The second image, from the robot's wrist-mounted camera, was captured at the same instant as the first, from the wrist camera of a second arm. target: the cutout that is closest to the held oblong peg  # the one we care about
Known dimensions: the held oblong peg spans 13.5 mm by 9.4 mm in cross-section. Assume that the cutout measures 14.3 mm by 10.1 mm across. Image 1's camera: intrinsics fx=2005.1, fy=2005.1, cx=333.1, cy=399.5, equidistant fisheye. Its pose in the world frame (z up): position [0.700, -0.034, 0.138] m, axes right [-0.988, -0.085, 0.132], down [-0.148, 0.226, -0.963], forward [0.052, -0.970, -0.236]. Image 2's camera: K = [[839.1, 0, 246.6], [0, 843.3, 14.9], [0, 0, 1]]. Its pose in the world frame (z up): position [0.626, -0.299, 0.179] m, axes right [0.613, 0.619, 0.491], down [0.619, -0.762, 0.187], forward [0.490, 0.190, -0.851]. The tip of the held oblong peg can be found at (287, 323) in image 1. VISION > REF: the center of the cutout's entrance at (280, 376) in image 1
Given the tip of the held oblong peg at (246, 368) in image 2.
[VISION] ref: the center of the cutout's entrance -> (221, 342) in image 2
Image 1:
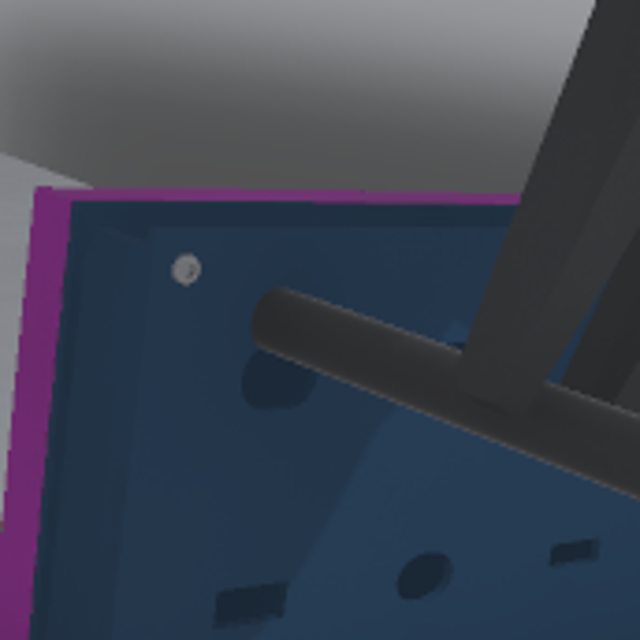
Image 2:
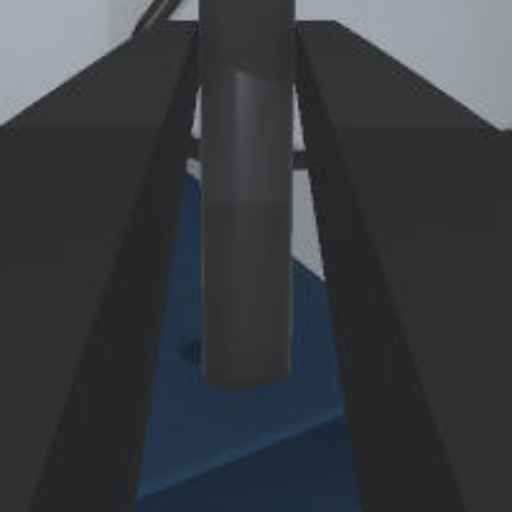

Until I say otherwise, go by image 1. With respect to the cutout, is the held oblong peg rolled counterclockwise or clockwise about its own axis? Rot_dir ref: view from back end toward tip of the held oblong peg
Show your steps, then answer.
Across its tip, its midline runs from (276, 353) to (297, 292)
Matched to the cutout, that would run from (283, 354) to (291, 291)
So it's rolled about 15° clockwise
=> Clockwise
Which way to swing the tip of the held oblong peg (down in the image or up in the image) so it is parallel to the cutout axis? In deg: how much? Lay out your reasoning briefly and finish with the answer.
Tip at (287, 323)
50 mm back along its center line: (534, 417)
If it were straight, that would be at (534, 417)
The difference has a component of 0.0 px up in the image
At about 7.92 px/mm, that's 0.0 / 7.92 = 0.0 mm
Its back end leans asin(0.0 / 50) = 0° that way
=> 0°
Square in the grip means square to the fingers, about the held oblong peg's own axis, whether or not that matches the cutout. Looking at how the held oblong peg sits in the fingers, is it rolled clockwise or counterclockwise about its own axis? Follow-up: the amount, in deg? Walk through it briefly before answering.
Across its tip, its midline runs from (276, 353) to (297, 292)
Square in the fingers, that would run from (271, 351) to (303, 295)
So it's rolled about 14° counterclockwise
=> 14° counterclockwise
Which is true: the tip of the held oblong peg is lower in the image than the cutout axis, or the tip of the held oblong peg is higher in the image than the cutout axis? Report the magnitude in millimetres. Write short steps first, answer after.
Tip at (287, 323), cutout at (280, 376)
Gap along the axis ≈ 0.1 mm
Pushed straight in, it lands at (286, 322)
Its miss has a component of 52.0 px up in the image
Scale that way ≈ 6.93 px/mm
Offset = 52.0 / 6.93 = 7.5 mm
=> 7.5 mm higher
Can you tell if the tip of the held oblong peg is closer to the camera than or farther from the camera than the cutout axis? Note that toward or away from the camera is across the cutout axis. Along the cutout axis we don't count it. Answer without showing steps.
Closer
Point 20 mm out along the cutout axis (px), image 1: (371, 413)
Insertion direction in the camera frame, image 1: [-0.64, -0.26, 0.72]
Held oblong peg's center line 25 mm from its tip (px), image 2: (246, 216)
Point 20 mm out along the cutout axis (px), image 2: (220, 227)
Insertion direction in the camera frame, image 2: [0.00, 0.98, 0.21]
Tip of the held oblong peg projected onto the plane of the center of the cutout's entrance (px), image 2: (246, 369)
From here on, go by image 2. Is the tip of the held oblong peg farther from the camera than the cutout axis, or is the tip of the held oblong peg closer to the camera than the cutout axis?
Closer
